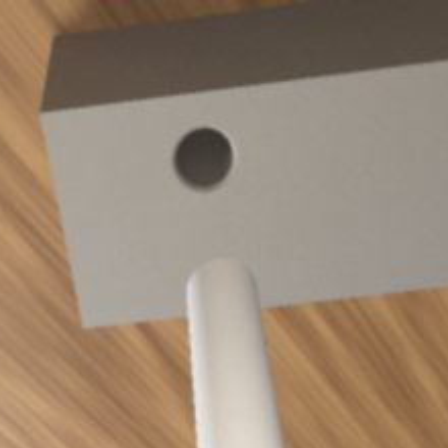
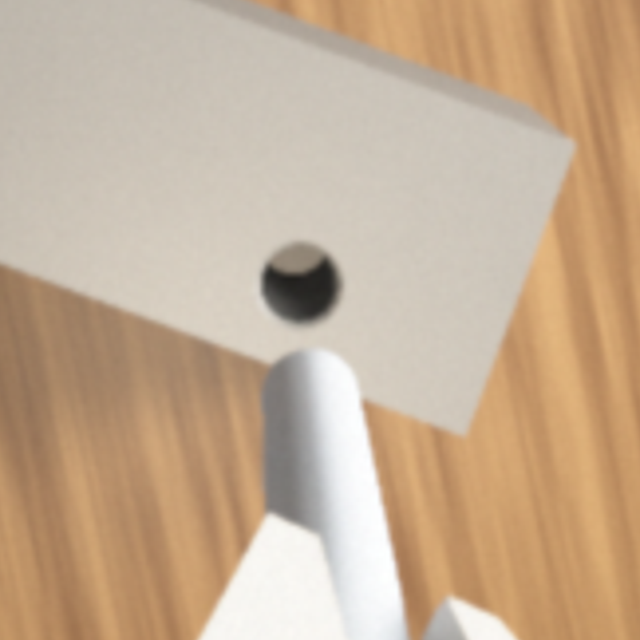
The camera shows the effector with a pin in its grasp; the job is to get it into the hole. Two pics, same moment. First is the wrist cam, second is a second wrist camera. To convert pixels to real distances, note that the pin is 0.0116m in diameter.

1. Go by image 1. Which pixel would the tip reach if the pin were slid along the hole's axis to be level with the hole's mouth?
(203, 155)
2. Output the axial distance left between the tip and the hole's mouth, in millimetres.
56.2 mm
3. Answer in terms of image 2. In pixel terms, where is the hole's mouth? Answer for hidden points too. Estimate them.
(298, 285)
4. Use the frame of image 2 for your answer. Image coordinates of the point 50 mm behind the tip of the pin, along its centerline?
(326, 549)
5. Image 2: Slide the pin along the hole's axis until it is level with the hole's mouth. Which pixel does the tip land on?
(297, 291)
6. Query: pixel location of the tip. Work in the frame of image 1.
(221, 291)
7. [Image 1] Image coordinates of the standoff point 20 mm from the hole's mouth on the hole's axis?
(210, 201)
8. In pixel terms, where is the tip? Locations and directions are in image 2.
(308, 395)
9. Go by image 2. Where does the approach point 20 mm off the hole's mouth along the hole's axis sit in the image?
(302, 317)
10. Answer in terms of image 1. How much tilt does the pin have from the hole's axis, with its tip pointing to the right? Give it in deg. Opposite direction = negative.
0
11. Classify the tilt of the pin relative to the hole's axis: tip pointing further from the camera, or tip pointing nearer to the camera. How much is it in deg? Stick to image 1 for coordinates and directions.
0°
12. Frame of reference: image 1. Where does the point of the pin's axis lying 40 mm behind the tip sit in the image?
(239, 437)
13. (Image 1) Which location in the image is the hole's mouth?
(204, 159)
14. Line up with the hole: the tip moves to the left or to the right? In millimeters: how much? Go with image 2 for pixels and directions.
Right, 0.1 mm
